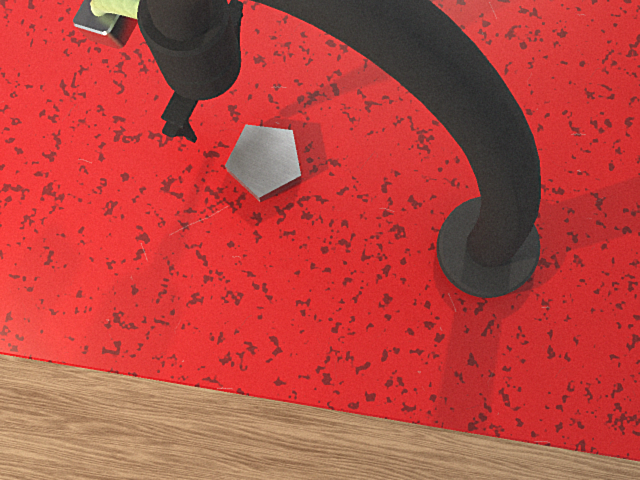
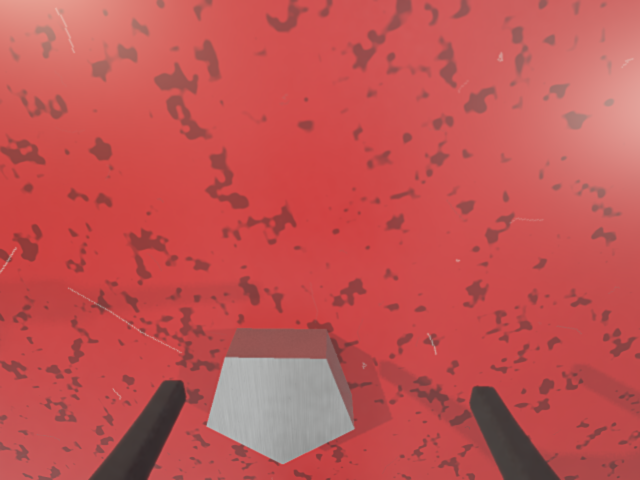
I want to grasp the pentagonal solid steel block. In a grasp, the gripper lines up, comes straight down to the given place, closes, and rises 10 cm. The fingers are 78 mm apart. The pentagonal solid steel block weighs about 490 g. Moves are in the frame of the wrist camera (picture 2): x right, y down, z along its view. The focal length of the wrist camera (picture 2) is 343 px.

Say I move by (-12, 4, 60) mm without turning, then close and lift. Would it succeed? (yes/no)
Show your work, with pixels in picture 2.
Open fingertips: (209, 340) and (383, 343)
Their height above the table: 10 mm
Way in: clear.
The fingers overlap it by 10 mm from their tips.
They meet a corner or a slope.
That's too steep for friction to hold.
Answer: no
